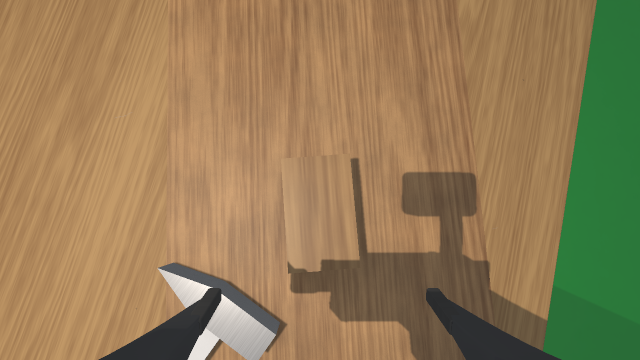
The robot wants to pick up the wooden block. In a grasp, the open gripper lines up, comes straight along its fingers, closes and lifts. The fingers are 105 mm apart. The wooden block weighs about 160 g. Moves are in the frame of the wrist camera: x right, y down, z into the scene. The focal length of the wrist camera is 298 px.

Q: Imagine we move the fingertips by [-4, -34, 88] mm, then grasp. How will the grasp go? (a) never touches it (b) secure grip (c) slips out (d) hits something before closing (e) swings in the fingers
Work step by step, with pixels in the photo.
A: Open fingertips: [253, 210] and [382, 211]
Their height above the table: 55 mm
Way in: clear.
Between the pads: nothing. They close 10 mm short of it.
Answer: a
